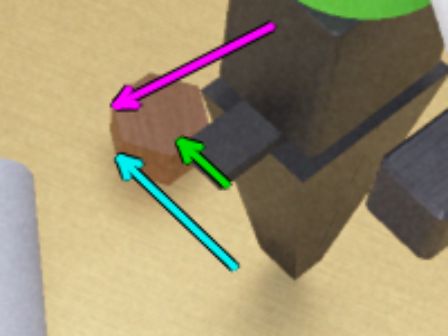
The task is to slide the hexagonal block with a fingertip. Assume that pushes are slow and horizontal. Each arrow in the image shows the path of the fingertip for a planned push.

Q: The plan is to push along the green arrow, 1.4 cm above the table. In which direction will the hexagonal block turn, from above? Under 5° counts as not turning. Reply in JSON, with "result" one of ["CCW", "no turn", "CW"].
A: {"result": "no turn"}
